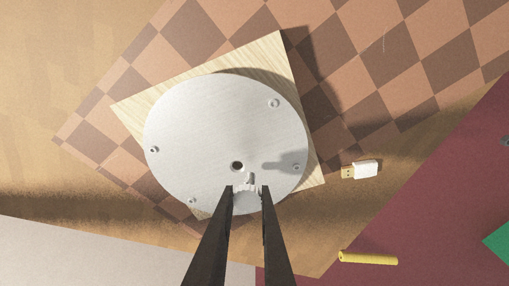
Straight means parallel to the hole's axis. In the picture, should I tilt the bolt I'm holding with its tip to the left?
Yes

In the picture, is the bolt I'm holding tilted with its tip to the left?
No

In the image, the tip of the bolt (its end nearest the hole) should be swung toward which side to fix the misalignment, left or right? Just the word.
left

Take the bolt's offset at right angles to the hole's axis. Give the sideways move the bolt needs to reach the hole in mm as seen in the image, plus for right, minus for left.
-10.6 mm

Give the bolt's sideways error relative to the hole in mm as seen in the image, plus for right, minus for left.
+10.6 mm
